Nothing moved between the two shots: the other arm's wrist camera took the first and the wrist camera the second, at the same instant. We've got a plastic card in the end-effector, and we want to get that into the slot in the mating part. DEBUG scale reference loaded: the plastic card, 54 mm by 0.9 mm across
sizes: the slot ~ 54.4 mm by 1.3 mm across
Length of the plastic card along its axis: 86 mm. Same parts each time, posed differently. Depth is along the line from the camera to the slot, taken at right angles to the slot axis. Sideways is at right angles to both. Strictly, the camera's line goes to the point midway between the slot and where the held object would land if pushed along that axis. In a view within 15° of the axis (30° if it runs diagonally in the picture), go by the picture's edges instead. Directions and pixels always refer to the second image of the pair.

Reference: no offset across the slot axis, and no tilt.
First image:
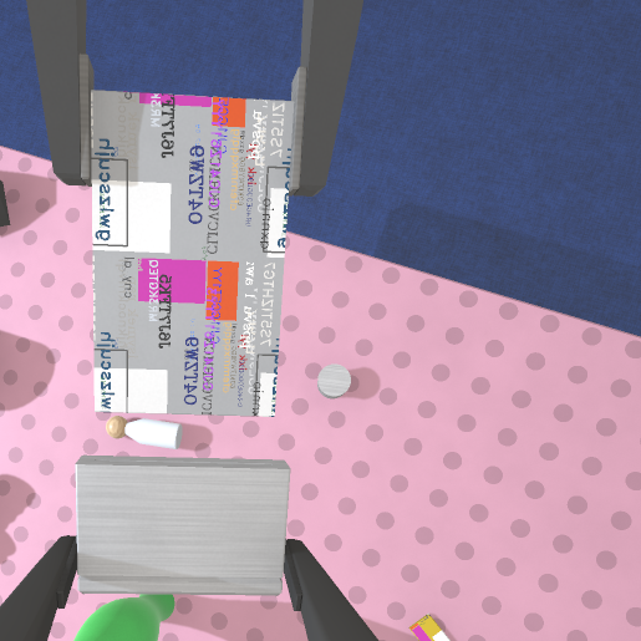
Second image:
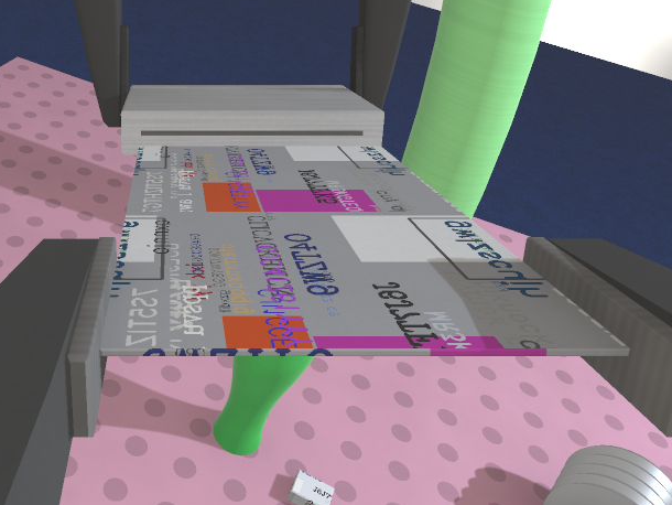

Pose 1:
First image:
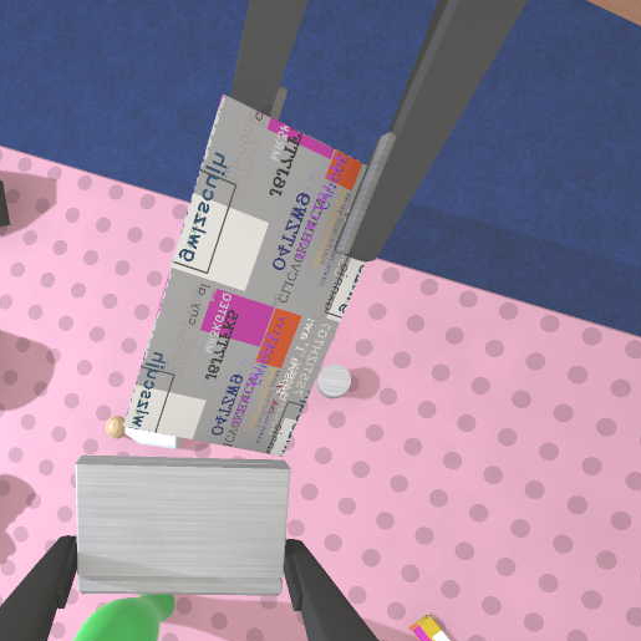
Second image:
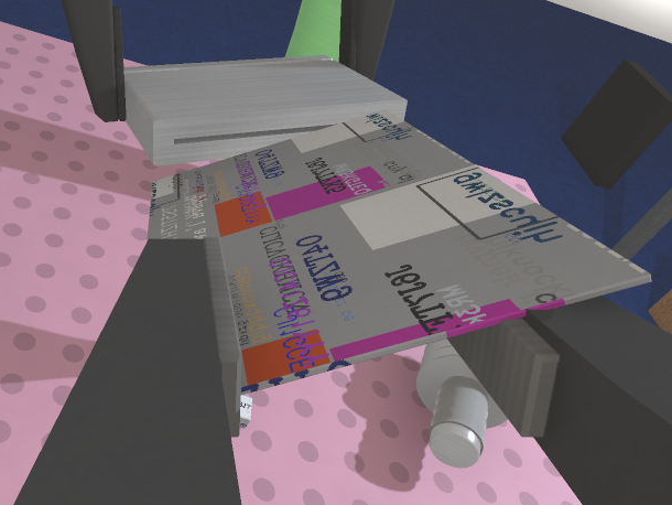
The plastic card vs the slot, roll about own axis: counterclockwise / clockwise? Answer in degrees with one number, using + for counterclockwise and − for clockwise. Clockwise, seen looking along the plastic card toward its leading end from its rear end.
18

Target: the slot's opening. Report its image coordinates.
(285, 131)

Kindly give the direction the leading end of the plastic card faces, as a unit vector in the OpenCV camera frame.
[0.00, -0.30, 0.95]

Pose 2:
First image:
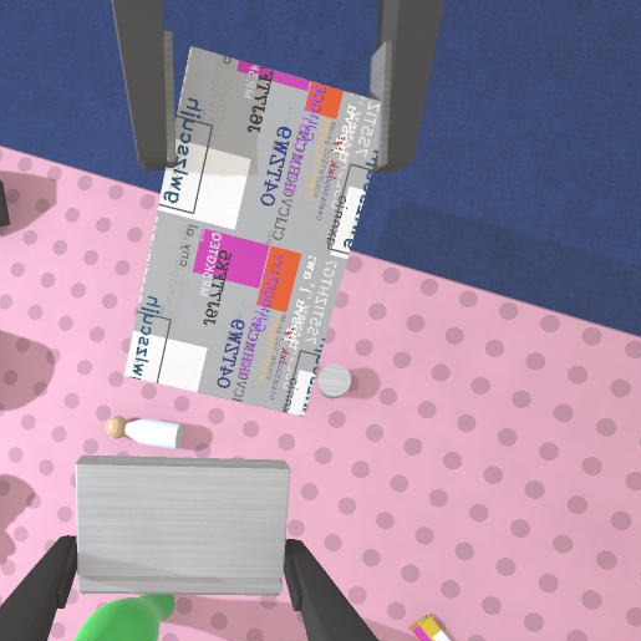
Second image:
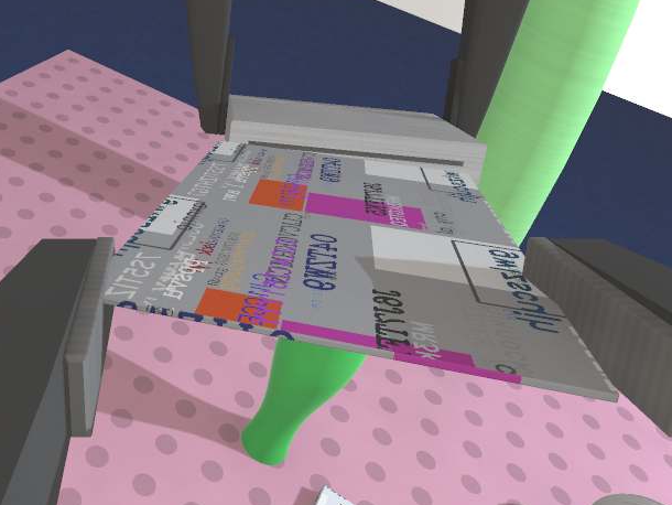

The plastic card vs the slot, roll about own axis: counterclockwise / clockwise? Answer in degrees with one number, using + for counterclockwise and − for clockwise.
0

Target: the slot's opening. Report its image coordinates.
(355, 153)

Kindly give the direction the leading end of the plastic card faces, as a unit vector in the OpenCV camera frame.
[0.25, -0.26, 0.93]

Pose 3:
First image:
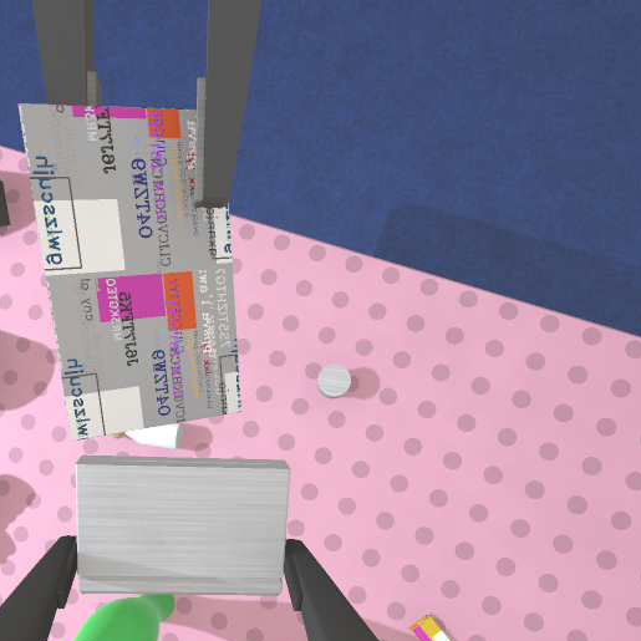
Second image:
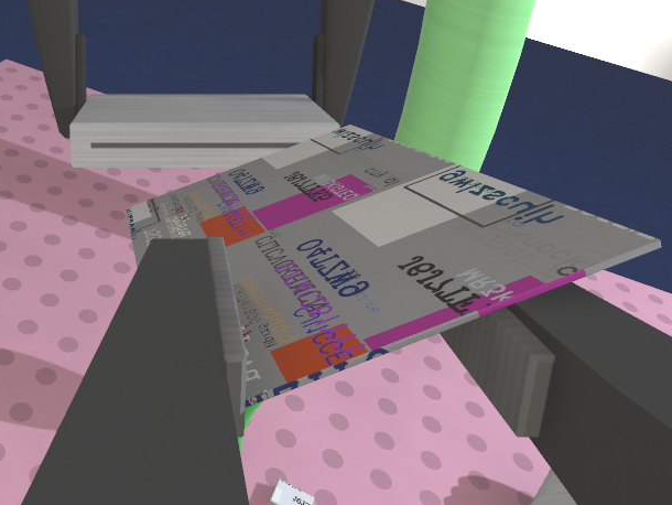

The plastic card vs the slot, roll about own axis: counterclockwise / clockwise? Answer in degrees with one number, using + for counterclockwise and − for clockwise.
19

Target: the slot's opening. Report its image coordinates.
(204, 145)

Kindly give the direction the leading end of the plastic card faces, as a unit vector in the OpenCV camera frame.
[-0.11, -0.23, 0.97]

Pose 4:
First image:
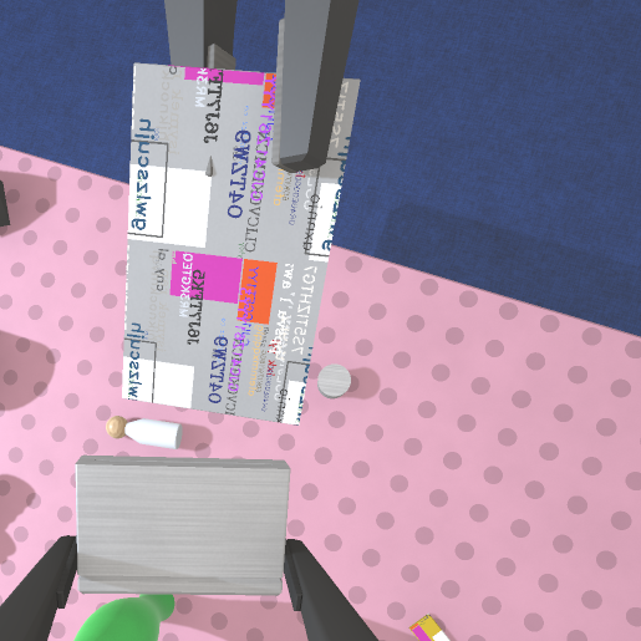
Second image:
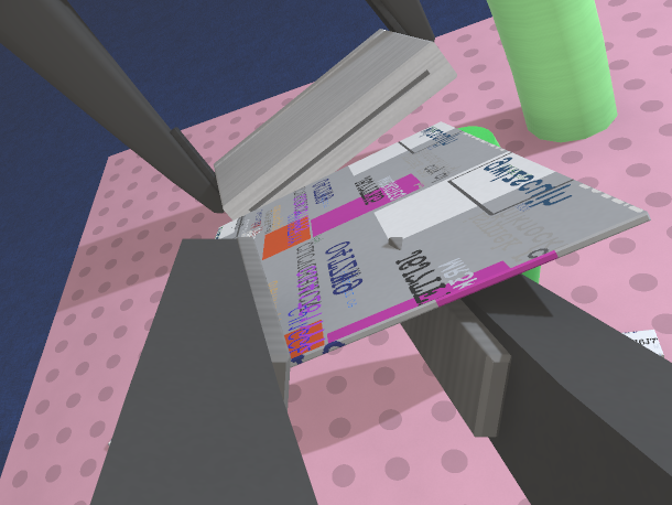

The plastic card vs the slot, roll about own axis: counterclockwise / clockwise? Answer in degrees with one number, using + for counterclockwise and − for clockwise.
-12

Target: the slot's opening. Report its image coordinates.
(336, 143)

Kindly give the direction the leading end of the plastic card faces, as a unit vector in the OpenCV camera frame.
[0.17, -0.19, 0.97]
